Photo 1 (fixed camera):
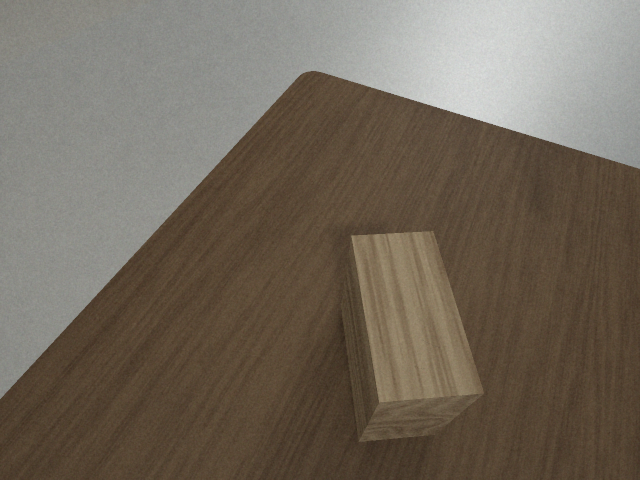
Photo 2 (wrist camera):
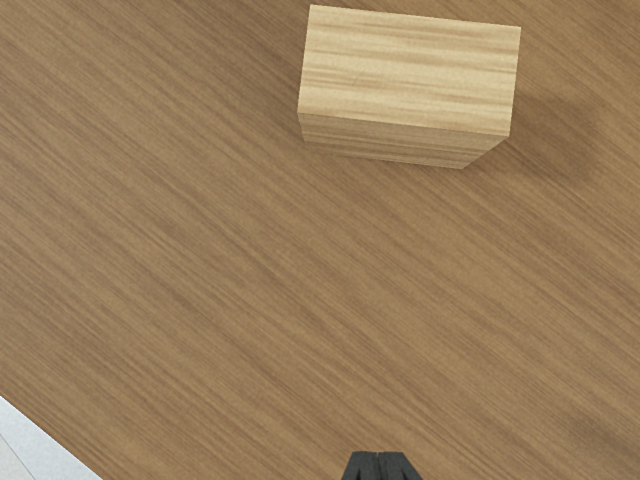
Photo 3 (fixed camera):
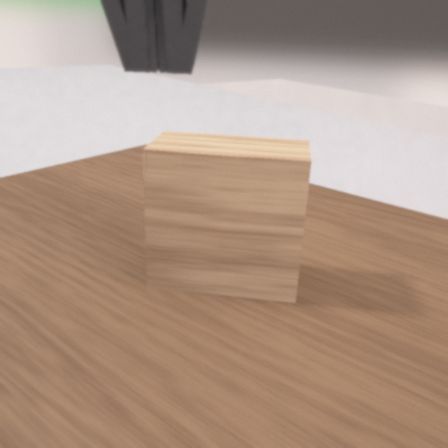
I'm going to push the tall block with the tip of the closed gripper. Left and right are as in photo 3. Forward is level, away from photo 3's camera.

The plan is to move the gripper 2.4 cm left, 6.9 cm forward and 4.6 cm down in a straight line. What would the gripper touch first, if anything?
Nothing
